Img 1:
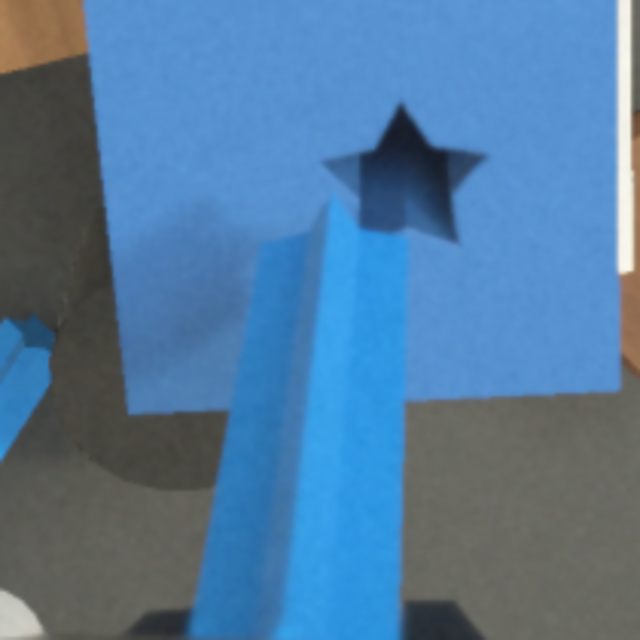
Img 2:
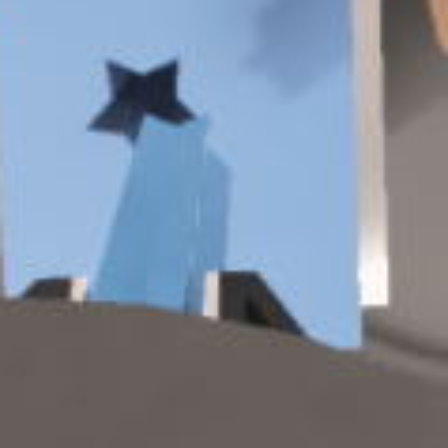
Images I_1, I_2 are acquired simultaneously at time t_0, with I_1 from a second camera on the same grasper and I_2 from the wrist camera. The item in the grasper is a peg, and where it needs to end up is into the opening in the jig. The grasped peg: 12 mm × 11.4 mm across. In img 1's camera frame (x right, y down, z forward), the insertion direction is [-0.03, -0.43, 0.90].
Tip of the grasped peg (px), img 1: (336, 262)
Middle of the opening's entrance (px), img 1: (404, 184)
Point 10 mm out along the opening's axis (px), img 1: (406, 231)
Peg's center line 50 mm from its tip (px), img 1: (304, 574)
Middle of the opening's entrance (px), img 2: (144, 107)
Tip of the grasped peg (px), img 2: (179, 155)
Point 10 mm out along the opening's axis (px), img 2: (136, 121)
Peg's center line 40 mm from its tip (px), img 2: (159, 263)
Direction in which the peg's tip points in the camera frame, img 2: [0.01, -0.16, 0.99]
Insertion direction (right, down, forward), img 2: [0.04, -0.11, 0.99]
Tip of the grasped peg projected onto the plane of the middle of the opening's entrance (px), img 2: (191, 124)
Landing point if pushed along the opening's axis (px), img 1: (338, 163)
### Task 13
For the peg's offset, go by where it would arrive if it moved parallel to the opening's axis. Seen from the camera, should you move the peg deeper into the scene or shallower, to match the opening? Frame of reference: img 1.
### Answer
Deeper
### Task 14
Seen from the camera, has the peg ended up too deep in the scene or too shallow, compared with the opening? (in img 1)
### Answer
Too shallow
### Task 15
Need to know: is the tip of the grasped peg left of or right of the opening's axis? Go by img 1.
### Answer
Left
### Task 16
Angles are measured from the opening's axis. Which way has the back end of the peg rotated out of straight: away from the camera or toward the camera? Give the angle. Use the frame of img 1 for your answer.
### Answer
Toward the camera, 3°
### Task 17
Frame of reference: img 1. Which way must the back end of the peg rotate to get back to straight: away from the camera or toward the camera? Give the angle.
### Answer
Away from the camera, 3°
